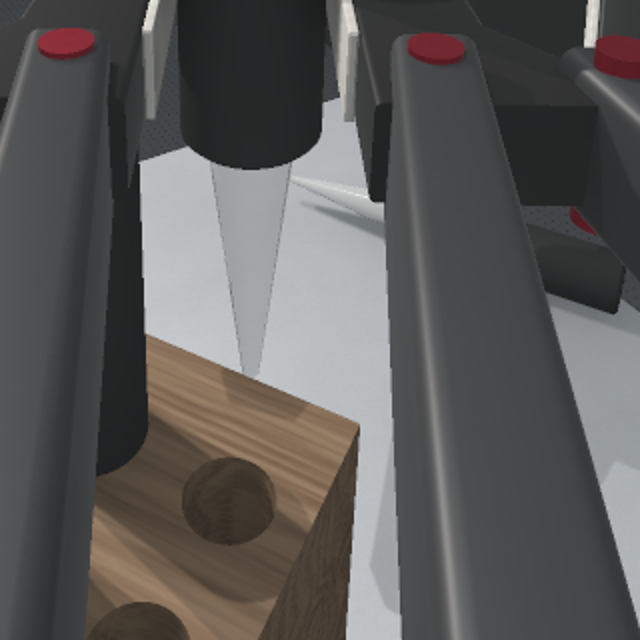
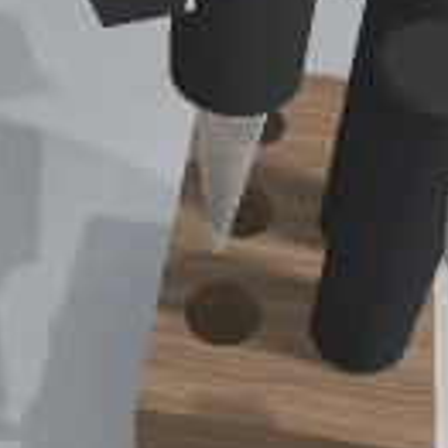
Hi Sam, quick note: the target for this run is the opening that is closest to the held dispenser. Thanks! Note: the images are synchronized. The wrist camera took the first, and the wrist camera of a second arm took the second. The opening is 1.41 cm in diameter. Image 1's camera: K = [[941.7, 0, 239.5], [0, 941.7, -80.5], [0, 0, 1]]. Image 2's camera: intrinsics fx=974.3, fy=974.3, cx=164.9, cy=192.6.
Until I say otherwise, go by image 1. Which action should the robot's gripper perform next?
Move the held dispenser 2.9 mm left and 1.2 mm to the near side. Then guide it straight in.

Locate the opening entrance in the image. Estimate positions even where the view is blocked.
(229, 499)

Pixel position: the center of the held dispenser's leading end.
(250, 371)

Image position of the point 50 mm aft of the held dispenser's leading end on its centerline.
(251, 54)

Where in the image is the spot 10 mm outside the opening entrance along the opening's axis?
(229, 448)

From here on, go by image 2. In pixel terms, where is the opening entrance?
(222, 313)

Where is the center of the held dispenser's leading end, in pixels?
(217, 247)

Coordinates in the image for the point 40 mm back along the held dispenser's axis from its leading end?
(235, 68)

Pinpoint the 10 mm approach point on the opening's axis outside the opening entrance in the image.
(226, 282)

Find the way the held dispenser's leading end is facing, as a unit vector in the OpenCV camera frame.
[-0.02, 0.64, 0.77]

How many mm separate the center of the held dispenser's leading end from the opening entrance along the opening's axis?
23.1 mm

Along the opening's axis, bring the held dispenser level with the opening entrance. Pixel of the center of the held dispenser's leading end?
(210, 322)

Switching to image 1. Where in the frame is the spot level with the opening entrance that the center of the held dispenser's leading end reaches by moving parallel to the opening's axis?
(248, 492)
